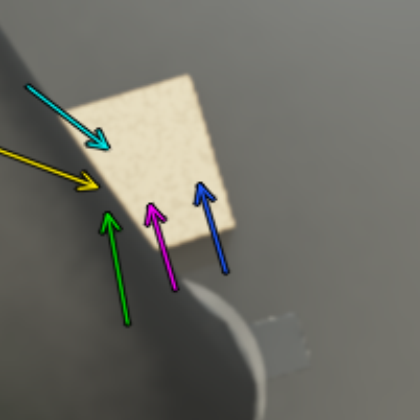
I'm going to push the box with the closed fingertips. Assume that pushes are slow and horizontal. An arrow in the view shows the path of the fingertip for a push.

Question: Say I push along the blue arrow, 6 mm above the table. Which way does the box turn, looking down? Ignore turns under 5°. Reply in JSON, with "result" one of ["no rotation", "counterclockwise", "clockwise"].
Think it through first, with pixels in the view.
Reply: The push goes from [225, 272] to [200, 185].
In the view, it goes mostly up.
The center of mass is at [140, 173].
The push's line passes right of the center of mass.
Pushing up, right of the center of mass, turns it counterclockwise.
Answer: {"result": "counterclockwise"}
